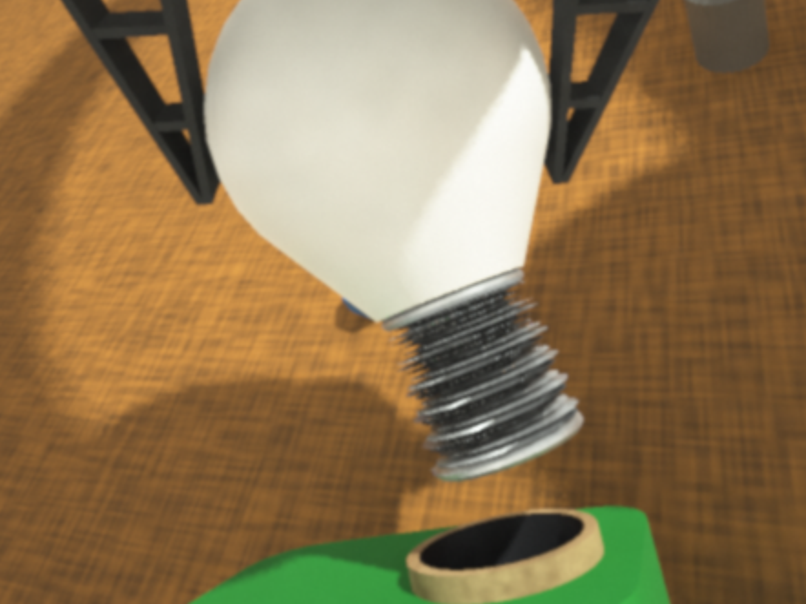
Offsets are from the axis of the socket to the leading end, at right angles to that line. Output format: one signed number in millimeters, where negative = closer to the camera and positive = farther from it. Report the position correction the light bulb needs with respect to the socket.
3.8
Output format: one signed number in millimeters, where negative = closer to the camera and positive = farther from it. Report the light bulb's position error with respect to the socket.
-3.8
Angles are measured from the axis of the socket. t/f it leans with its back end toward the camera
true
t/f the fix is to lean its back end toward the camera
false
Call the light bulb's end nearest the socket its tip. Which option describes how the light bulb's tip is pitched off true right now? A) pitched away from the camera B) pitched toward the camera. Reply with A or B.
A
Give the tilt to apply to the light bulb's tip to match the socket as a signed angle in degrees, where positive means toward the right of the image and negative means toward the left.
-9°
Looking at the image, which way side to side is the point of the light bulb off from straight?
Right
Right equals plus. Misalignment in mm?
4.5 mm
